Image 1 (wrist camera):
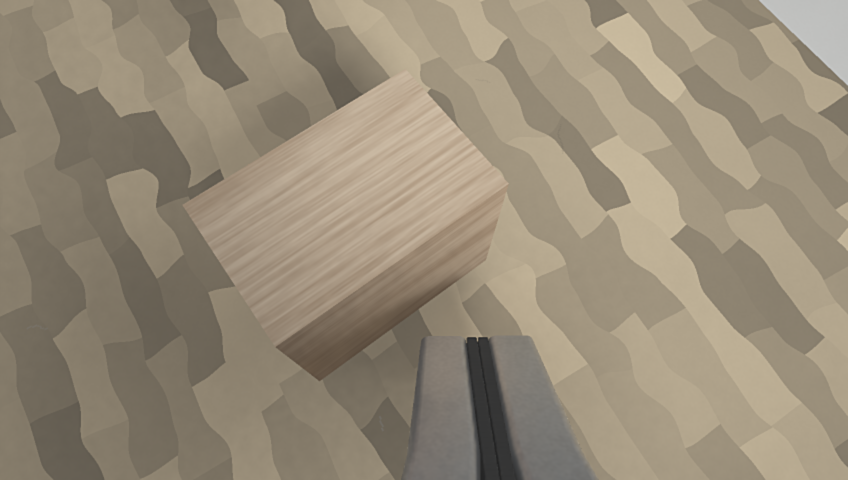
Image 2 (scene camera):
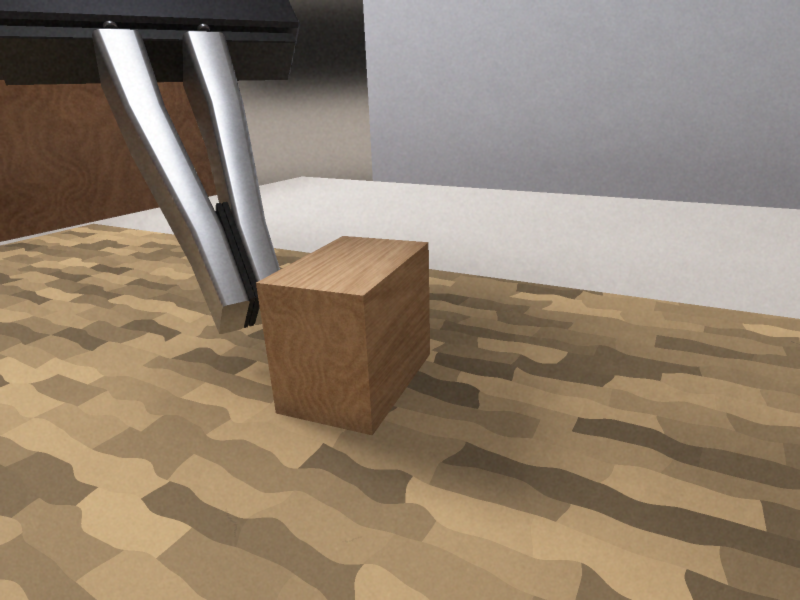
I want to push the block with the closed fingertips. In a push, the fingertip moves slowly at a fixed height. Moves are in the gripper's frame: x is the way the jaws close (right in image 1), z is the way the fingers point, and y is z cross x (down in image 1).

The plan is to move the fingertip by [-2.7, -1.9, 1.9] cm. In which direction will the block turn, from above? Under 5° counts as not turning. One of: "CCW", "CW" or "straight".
CW
